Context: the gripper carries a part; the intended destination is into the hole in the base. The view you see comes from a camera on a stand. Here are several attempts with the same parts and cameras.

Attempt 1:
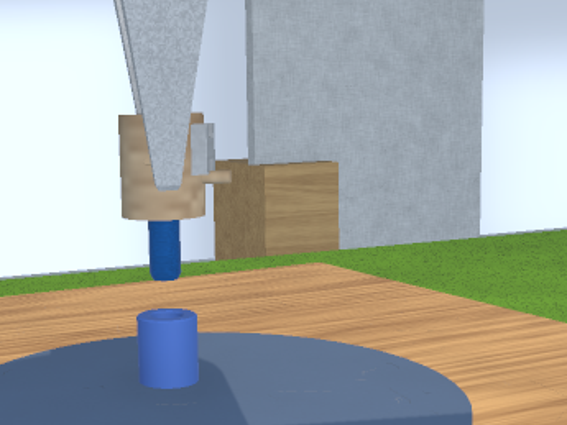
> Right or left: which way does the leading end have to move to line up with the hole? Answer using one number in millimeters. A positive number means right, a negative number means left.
0.0

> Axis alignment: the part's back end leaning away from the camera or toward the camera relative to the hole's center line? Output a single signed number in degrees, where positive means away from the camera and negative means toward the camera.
0.0

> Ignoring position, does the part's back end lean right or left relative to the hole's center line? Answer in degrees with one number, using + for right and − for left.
0.0

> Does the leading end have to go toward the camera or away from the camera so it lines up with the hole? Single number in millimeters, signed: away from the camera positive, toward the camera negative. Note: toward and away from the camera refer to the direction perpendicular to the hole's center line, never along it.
0.0

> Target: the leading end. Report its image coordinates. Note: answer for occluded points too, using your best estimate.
(165, 278)

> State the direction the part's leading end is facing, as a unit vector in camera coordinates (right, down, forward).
[0.04, 0.99, 0.14]

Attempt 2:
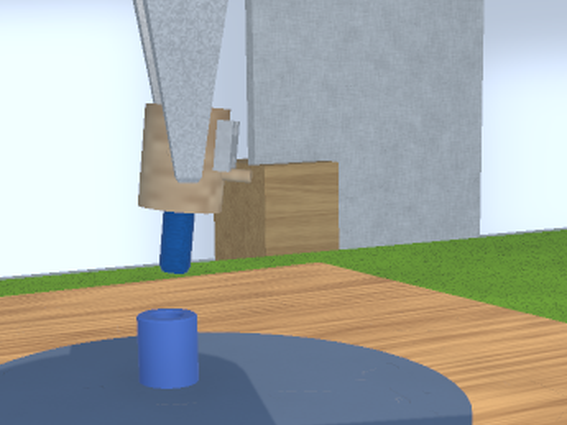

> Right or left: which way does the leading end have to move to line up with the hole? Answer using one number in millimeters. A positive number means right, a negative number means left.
-2.0

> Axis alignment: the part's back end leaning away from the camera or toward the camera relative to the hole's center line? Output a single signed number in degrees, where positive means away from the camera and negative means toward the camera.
0.5

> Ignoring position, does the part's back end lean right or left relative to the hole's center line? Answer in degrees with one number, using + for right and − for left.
6.3

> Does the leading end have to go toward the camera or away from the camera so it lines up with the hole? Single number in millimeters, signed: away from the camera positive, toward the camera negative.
0.0

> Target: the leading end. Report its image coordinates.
(174, 271)

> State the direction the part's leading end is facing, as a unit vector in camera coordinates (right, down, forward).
[-0.07, 0.99, 0.14]

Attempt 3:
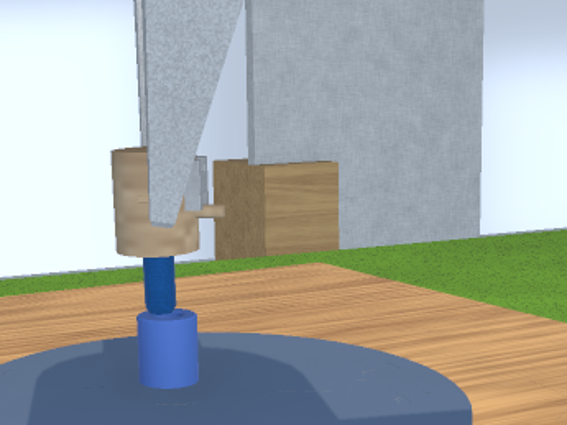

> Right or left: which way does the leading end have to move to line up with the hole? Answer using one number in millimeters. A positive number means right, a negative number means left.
1.3

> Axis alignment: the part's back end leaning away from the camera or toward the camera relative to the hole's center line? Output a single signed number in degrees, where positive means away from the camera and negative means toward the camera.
-1.6

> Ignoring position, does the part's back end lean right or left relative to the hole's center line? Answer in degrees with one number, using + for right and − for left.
-1.0

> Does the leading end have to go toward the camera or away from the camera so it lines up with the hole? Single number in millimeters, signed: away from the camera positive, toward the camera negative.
0.0

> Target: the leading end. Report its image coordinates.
(161, 311)

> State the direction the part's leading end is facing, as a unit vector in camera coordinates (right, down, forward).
[0.06, 0.98, 0.17]

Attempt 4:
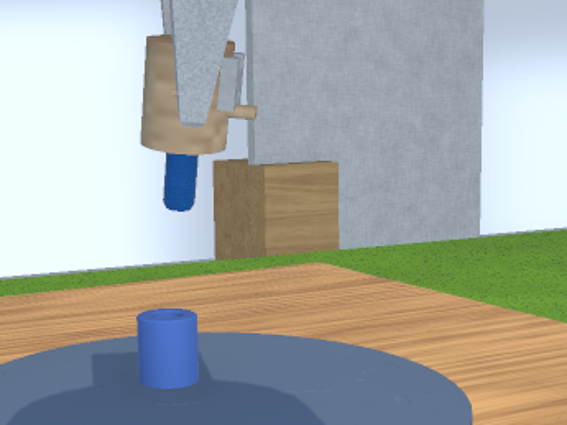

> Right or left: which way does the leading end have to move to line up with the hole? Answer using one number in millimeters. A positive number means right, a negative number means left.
-3.3

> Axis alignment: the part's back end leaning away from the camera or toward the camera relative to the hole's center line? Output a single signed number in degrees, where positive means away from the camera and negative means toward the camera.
-10.2

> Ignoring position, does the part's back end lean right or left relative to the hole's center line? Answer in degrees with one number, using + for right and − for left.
5.5

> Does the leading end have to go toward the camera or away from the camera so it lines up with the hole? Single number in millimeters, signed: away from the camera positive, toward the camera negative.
-0.4

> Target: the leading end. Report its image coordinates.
(178, 207)

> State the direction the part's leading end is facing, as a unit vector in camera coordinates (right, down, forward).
[-0.05, 0.95, 0.32]

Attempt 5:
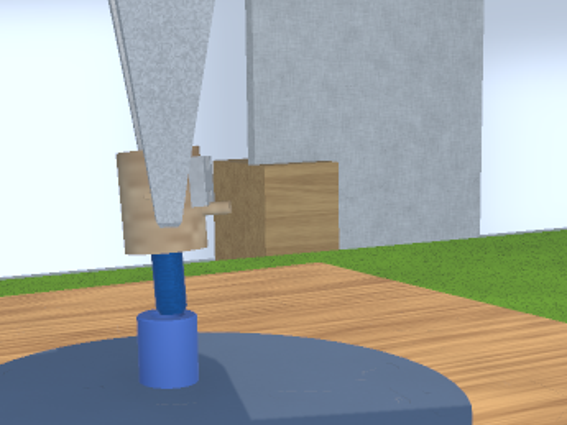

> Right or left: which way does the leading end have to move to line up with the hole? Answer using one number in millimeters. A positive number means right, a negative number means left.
-1.2

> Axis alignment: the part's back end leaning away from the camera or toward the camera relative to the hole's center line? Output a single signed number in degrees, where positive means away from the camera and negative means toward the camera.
4.2

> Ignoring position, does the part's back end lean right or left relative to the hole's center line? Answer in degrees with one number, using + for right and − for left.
-3.3

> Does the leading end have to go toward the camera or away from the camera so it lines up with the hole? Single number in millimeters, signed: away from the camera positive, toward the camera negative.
0.5

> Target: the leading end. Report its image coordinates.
(172, 312)

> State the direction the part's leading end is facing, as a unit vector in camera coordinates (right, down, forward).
[0.09, 0.99, 0.07]

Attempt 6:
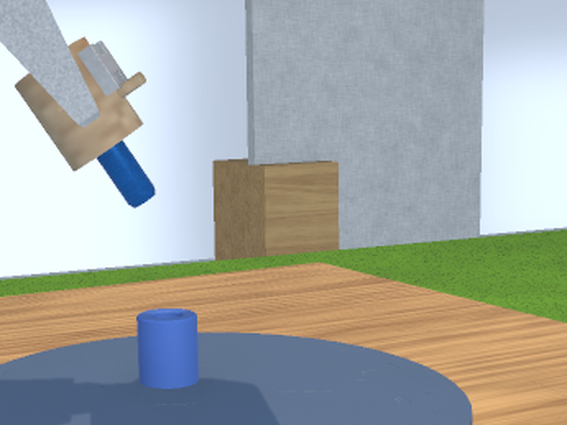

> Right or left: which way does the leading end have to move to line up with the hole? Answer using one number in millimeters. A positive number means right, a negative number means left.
4.0

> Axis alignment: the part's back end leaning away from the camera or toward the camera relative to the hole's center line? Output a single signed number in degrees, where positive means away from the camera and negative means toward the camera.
-1.7

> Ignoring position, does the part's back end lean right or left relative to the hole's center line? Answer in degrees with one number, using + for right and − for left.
-32.2

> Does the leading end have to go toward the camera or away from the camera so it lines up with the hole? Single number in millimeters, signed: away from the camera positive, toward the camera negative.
0.1

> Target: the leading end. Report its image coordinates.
(145, 200)

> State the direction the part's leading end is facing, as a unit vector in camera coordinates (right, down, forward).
[0.56, 0.82, 0.13]

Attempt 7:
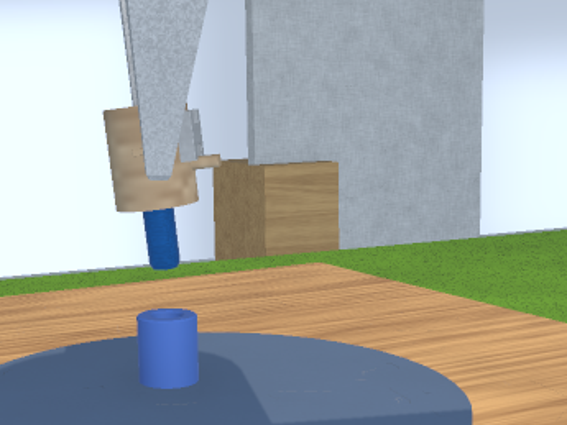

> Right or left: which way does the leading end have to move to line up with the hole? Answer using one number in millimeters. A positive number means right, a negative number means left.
-0.1

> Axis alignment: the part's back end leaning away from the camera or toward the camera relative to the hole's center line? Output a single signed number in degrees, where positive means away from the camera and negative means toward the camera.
-0.1

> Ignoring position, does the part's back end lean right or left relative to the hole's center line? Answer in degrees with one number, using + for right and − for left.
-5.5

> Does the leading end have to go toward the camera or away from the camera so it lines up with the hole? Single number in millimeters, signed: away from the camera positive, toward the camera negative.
-1.9

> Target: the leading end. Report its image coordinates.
(165, 267)

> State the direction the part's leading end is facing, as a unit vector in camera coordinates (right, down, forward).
[0.13, 0.98, 0.14]

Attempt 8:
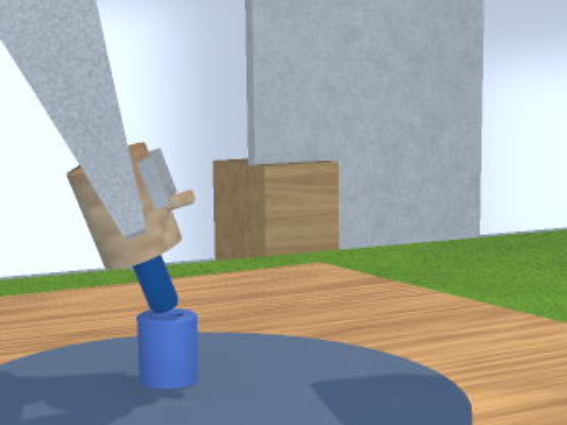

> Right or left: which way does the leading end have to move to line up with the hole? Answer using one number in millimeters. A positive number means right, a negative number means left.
0.1

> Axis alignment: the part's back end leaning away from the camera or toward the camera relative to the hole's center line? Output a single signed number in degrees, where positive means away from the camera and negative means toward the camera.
-6.1

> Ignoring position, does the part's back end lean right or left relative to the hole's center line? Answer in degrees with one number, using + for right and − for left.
-19.2

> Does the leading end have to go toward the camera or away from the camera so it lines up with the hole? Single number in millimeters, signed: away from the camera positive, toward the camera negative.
-1.6

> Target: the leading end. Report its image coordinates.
(165, 308)

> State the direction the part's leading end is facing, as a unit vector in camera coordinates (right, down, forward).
[0.37, 0.90, 0.22]
